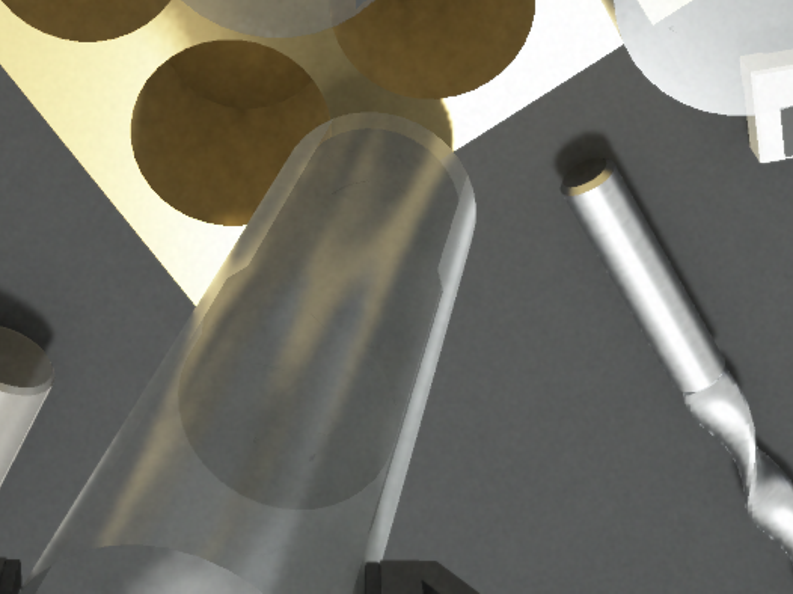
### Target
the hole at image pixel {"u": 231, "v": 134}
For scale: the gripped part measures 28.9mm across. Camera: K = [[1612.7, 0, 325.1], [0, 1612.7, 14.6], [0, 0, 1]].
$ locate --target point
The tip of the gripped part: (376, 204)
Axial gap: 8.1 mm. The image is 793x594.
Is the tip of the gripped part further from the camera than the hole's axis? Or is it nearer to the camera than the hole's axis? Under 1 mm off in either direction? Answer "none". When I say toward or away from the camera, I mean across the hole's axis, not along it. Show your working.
Tip at (376, 204), hole at (231, 134)
Gap along the axis ≈ 8.1 mm
Pushed straight in, it lands at (375, 181)
Its miss has a component of 42.4 px further from the camera
Scale that way ≈ 6.21 px/mm
Offset = 42.4 / 6.21 = 6.8 mm
Answer: further
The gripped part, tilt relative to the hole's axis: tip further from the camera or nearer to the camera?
further
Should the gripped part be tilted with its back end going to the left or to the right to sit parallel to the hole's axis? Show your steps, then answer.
Tip at (376, 204)
50 mm back along its center line: (303, 370)
If it were straight, that would be at (390, 389)
The difference has a component of 86.8 px to the left
At about 8.69 px/mm, that's 86.8 / 8.69 = 10.0 mm
Its back end leans asin(10.0 / 50) = 12° that way, so its tip points to the right
Answer: right
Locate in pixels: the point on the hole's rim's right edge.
(331, 137)
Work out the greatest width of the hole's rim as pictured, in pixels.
201
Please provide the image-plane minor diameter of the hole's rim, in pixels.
185
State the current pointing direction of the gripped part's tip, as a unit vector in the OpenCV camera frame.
[0.20, -0.27, 0.94]
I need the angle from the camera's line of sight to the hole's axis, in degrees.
23
